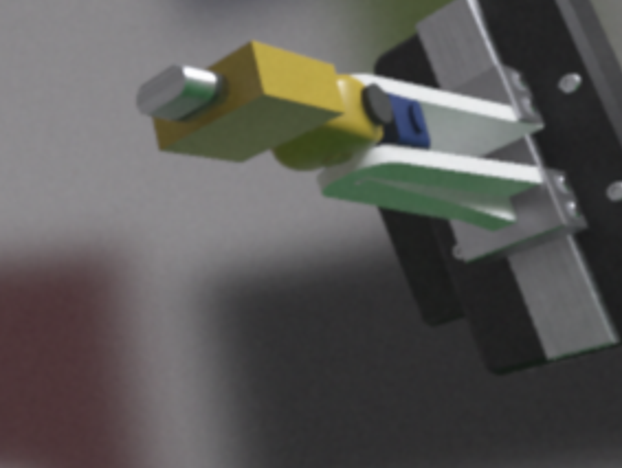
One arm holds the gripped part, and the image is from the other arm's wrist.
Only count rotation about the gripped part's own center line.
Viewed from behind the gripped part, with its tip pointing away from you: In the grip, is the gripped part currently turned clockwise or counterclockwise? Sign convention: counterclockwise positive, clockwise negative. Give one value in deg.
5
